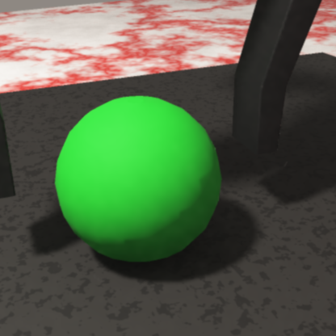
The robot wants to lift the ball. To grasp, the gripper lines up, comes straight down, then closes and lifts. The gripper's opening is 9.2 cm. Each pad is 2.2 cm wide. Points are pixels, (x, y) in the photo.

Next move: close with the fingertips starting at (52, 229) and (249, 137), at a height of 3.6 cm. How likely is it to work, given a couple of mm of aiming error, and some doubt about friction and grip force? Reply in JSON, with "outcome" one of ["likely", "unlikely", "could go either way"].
{"outcome": "likely"}
